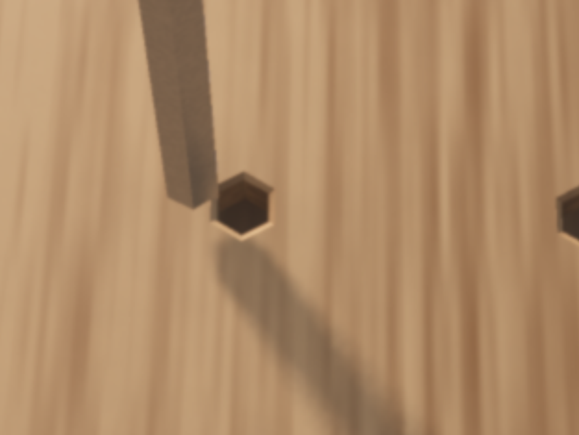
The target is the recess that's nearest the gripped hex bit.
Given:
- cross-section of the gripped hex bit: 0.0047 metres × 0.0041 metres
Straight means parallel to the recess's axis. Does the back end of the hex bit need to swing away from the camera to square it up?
No
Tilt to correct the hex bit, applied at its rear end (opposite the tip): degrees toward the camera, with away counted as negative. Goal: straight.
5°
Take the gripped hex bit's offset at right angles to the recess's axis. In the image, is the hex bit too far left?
Yes
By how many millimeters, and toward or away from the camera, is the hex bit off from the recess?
1 mm away from the camera.
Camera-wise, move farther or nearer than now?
Nearer
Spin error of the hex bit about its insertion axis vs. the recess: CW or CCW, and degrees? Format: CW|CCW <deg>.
CCW 5
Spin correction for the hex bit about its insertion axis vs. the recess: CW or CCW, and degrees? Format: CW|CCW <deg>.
CW 5
